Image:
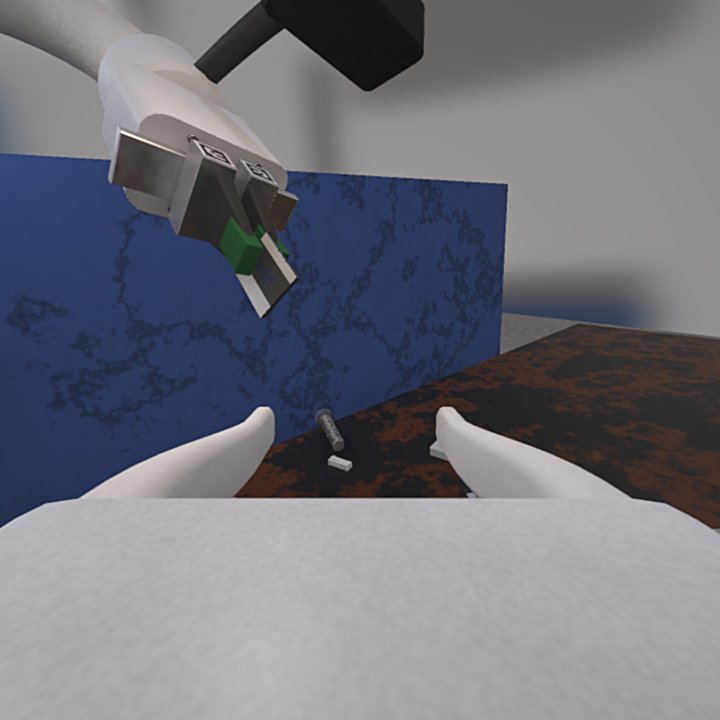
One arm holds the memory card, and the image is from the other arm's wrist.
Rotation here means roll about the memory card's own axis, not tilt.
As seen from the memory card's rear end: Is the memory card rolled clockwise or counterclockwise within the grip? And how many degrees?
16° counterclockwise
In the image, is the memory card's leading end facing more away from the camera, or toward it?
toward
